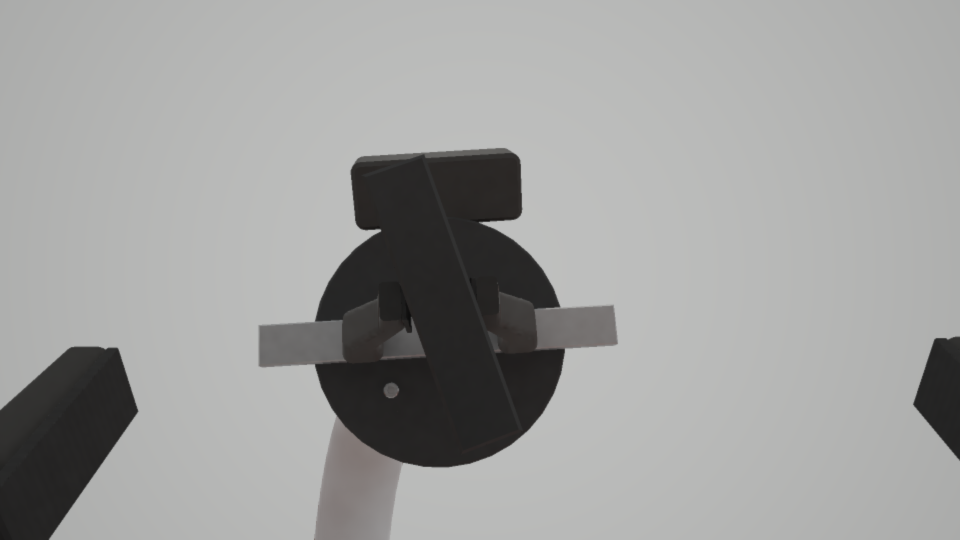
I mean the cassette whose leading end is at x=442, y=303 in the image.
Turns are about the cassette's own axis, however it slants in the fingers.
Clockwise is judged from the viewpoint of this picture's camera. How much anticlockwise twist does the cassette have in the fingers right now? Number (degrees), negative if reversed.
16
